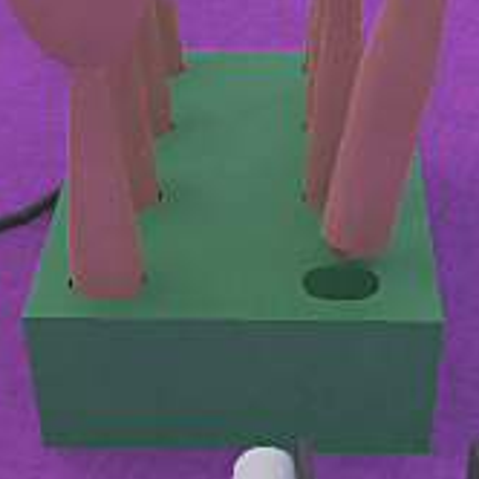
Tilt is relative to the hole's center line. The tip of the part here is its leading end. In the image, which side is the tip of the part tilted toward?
Left

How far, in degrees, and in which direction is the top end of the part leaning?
10° to the right

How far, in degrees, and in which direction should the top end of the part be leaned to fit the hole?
10° to the left

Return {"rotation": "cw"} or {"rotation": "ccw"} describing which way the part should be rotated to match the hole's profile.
{"rotation": "cw"}

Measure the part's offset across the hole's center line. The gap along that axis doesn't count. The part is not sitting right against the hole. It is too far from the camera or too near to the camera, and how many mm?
Too far from the camera, by 9.0 mm.

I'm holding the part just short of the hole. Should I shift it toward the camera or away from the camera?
I should shift it toward the camera.

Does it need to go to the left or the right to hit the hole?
left

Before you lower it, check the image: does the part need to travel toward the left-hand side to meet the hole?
Yes

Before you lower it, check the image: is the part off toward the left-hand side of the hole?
No
